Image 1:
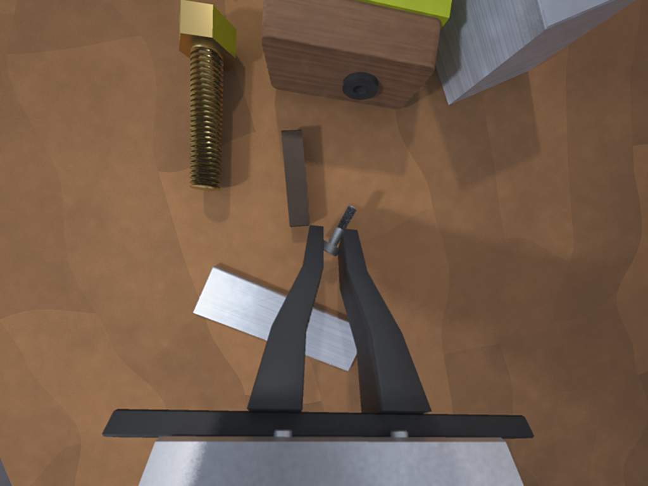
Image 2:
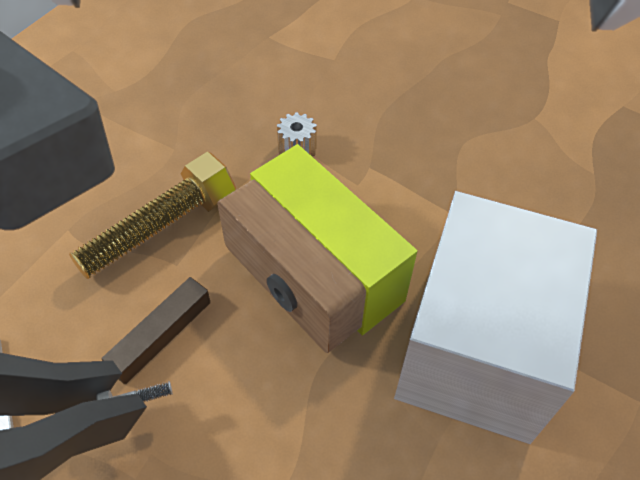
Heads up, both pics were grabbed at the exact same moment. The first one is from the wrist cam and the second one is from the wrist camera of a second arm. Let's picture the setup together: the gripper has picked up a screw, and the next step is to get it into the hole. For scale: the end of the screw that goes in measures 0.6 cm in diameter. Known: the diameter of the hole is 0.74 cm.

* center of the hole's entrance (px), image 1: (359, 90)
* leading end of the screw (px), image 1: (352, 207)
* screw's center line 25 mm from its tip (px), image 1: (331, 245)
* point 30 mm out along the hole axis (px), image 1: (353, 148)
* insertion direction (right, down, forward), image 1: [0.11, -0.99, -0.09]
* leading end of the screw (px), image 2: (171, 387)
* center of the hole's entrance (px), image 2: (279, 294)
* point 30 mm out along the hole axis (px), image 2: (225, 333)
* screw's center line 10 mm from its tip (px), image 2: (147, 394)
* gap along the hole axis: 61 mm
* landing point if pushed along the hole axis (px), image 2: (285, 304)
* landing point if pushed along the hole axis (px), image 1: (366, 94)
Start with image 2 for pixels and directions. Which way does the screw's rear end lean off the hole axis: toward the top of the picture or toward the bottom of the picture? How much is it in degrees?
up, 21°
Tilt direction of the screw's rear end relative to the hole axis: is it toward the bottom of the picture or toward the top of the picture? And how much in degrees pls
up, 21°
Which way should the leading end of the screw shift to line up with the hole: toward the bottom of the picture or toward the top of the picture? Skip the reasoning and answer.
up
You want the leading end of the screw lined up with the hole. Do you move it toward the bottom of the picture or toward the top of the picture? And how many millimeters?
up, 5 mm
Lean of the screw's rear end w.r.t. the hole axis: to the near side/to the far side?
far side
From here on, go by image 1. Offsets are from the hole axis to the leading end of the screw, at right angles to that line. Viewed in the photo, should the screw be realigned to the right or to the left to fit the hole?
Left
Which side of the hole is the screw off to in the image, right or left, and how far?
Right, 4 mm
